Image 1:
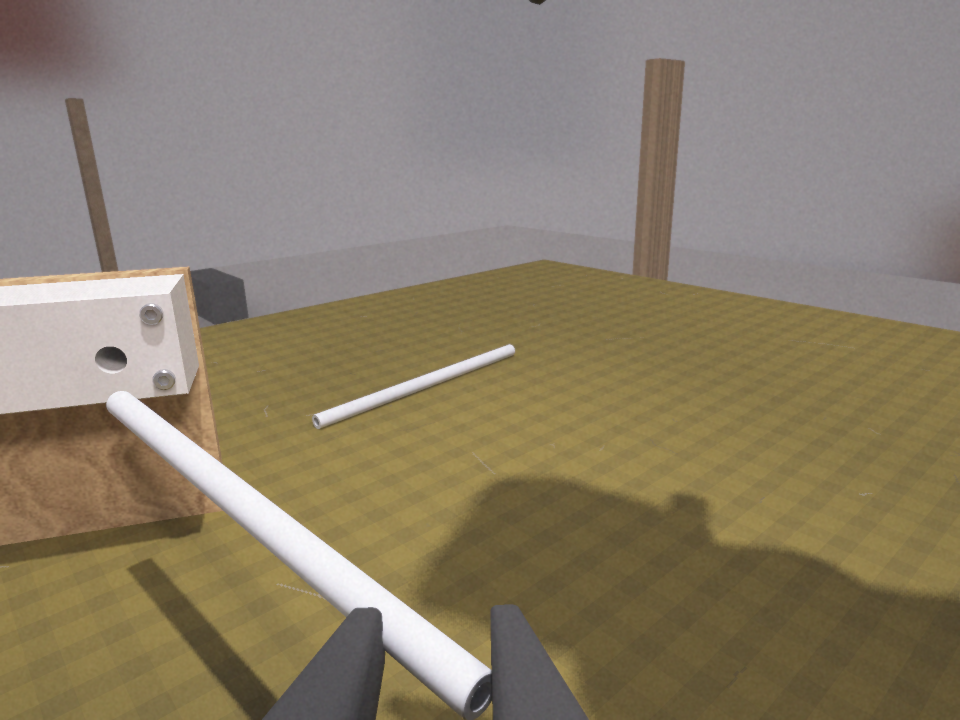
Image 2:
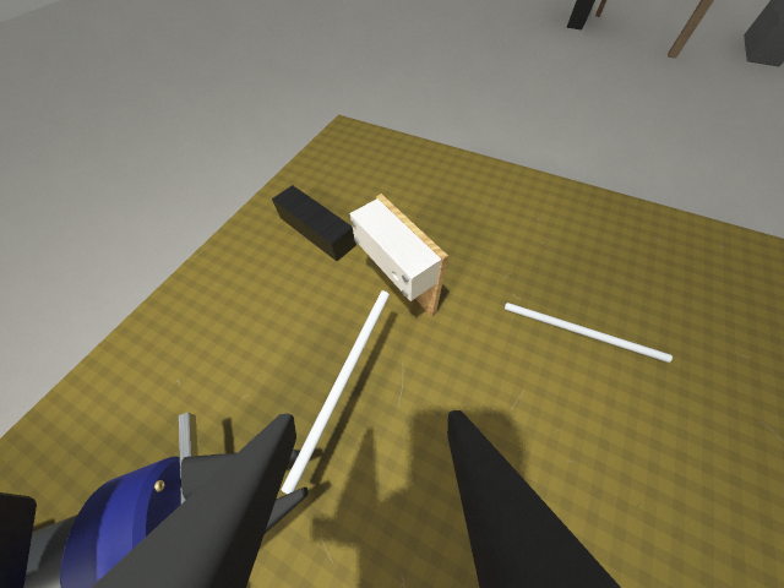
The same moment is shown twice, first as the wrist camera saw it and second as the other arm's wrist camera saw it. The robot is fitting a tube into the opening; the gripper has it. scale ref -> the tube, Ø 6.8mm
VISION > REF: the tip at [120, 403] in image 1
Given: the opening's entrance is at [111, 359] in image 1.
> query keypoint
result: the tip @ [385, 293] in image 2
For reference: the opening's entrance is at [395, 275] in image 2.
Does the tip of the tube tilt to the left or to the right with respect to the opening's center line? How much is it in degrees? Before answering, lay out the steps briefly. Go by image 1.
Tip at [120, 403]
50 mm back along its center line: [201, 469]
If it were straight, that would be at [61, 498]
The difference has a component of 133.4 px to the right
At about 5.34 px/mm, that's 133.4 / 5.34 = 25.0 mm
Its back end leans asin(25.0 / 50) = 30° that way, so its tip points to the left
Answer: left, 30°
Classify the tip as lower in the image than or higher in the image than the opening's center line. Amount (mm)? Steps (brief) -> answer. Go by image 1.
Tip at [120, 403], opening at [111, 359]
Gap along the axis ≈ 12.2 mm
Pushed straight in, it lands at [130, 387]
Its miss has a component of 29.0 px toward the bottom of the picture
Scale that way ≈ 3.38 px/mm
Offset = 29.0 / 3.38 = 8.6 mm
Answer: lower, 8.6 mm
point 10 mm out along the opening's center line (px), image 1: [101, 371]
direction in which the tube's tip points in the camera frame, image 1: [-0.72, -0.24, 0.65]
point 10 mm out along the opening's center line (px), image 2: [384, 282]
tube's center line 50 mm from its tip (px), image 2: [355, 354]
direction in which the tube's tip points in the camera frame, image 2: [0.39, -0.81, 0.44]
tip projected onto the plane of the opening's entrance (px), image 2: [398, 285]
